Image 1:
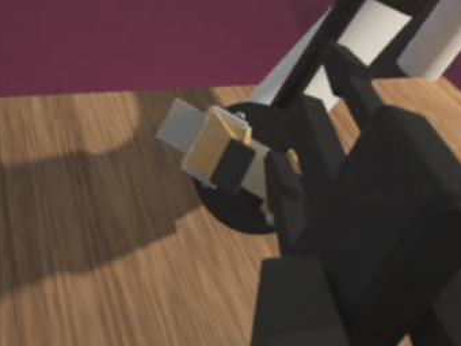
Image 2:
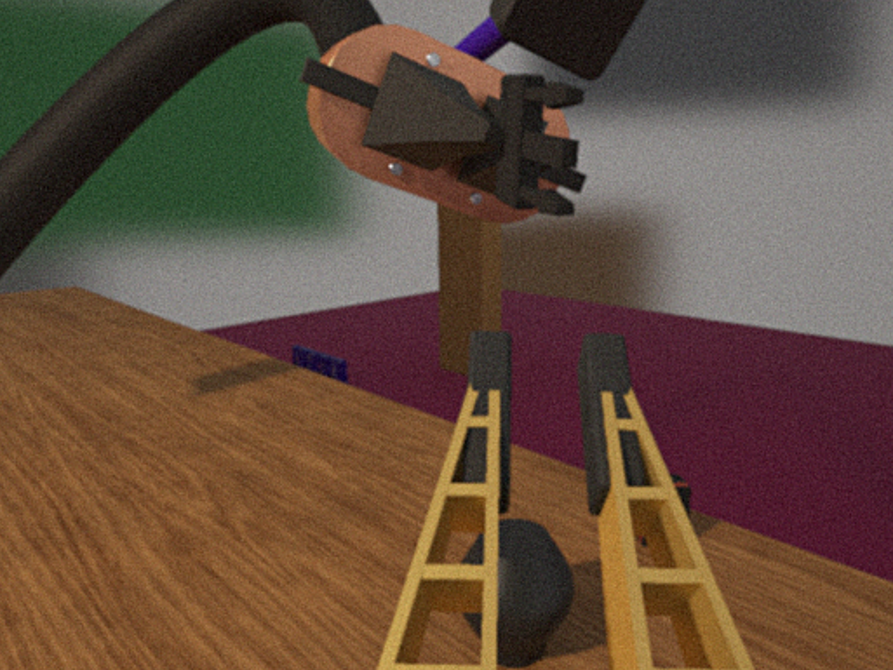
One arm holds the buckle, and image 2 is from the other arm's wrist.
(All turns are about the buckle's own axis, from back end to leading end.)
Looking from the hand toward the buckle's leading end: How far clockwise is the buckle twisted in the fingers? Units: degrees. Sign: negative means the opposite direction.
20
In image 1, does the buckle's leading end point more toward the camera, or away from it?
away
